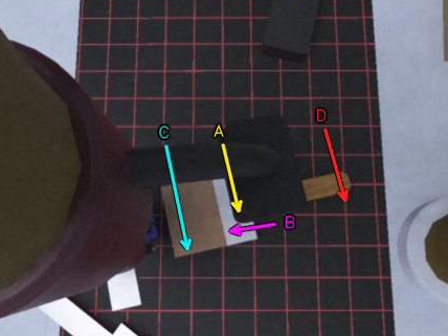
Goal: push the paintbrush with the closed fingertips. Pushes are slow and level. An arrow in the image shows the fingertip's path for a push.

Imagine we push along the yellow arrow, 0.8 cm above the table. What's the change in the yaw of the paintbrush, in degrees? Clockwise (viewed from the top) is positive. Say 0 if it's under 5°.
0
